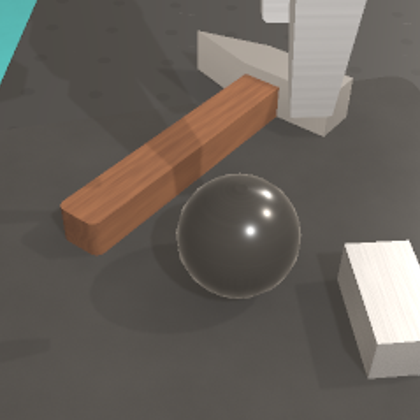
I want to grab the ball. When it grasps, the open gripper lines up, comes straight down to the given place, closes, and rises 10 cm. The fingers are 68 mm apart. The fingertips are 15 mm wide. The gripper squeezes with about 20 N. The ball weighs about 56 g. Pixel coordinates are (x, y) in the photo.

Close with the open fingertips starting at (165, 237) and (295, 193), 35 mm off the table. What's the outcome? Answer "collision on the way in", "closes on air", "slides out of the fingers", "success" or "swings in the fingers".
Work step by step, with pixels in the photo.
Way in: clear.
The fingers overlap it by 22 mm from their tips.
Width at the pads: 53 mm
Once gripped, the pads press on it about 10° from head-on.
Weight: about 56 g
Center of mass: (238, 236), 8 mm horizontally from the middle of where it's gripped
The pads can hold that.
Answer: success
